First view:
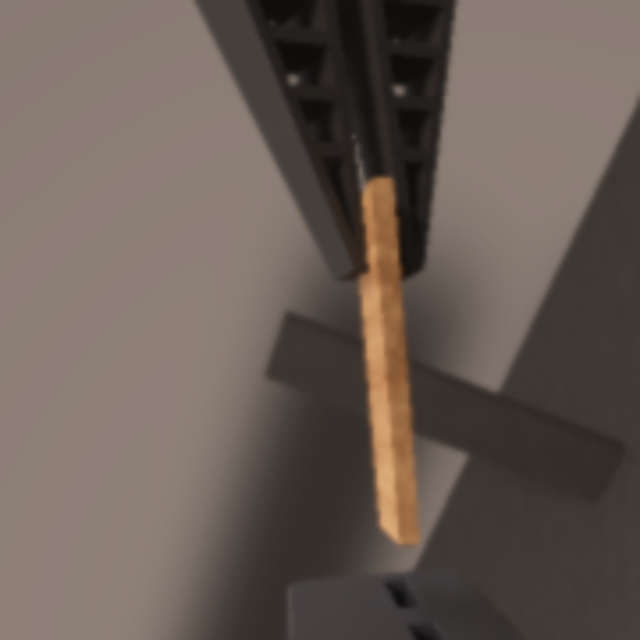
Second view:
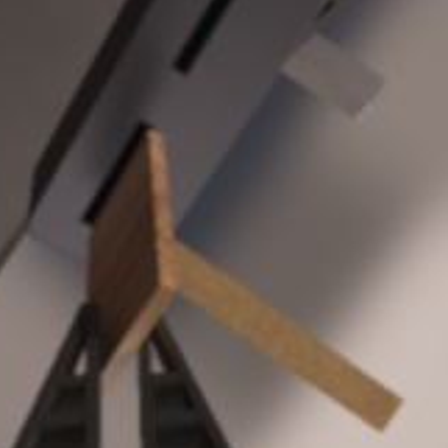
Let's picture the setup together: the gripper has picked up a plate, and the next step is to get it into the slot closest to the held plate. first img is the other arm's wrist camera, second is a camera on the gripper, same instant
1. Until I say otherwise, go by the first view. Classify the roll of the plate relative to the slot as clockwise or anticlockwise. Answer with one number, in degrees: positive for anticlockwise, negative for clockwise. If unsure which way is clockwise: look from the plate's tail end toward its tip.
1
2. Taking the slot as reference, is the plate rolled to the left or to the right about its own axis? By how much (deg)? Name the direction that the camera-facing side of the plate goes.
1° right
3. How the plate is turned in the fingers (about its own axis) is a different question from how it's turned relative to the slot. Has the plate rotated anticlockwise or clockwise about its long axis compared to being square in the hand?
Clockwise
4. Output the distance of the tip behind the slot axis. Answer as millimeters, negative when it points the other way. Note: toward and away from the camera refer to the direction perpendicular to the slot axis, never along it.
-3.6
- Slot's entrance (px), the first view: [402, 592]
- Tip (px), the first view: [399, 535]
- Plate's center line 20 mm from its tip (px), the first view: [388, 402]
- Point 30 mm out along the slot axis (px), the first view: [387, 399]
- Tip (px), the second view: [124, 187]
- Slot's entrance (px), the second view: [115, 176]
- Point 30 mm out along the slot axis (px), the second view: [116, 258]
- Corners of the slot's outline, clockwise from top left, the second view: [139, 121], [153, 127], [92, 228], [79, 222]
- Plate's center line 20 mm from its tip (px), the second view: [125, 242]
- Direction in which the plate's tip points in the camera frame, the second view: [-0.03, -0.58, 0.82]
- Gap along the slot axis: 9.6 mm
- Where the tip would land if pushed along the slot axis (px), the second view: [123, 163]
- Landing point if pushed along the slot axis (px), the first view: [403, 596]
